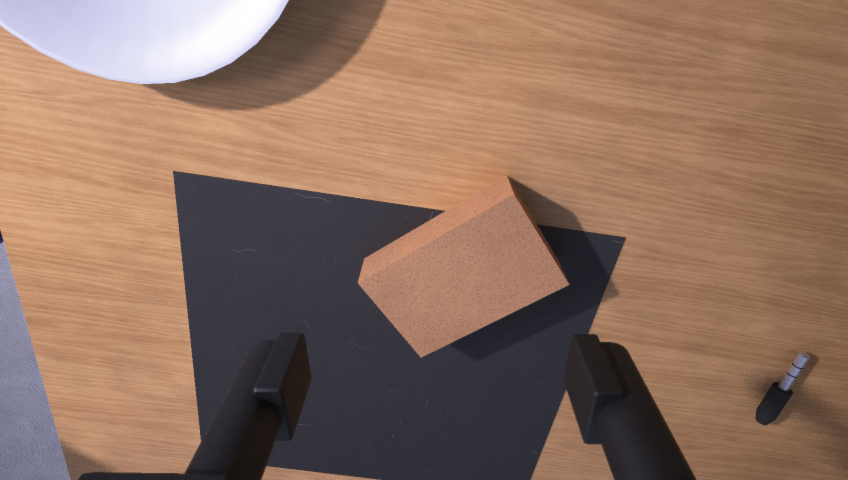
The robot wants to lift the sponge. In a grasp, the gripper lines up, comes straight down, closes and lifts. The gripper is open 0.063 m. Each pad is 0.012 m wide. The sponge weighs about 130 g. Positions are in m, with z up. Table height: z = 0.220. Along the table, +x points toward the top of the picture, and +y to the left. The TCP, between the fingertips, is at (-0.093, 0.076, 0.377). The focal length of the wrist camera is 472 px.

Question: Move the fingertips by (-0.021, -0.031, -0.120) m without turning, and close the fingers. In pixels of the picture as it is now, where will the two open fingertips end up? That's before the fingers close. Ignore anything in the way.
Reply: (435, 223) and (565, 223)

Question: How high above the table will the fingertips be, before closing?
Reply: 0.037 m

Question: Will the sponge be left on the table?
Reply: Yes
